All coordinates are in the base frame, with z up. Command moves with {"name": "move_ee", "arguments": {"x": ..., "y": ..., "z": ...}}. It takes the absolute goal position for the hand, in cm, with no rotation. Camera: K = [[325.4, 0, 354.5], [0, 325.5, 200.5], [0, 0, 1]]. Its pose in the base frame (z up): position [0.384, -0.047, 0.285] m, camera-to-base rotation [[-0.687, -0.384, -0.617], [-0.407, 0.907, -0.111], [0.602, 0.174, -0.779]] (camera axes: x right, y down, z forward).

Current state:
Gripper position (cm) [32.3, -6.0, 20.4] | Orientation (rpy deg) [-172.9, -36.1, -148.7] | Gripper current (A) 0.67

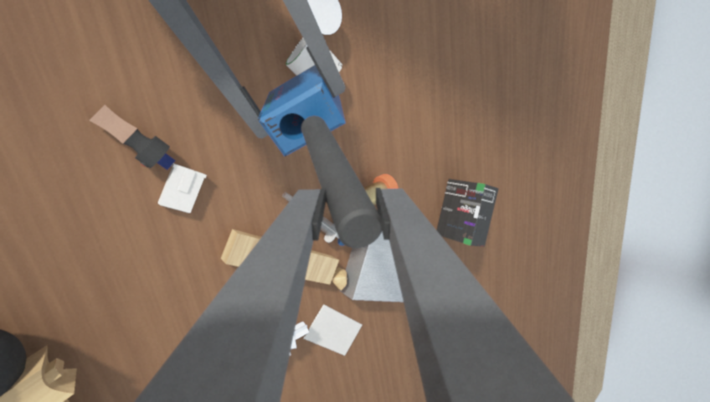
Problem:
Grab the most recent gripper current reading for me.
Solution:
0.67 A
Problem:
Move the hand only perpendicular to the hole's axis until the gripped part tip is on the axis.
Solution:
{"name": "move_ee", "arguments": {"x": 33.0, "y": -5.4, "z": 19.8}}
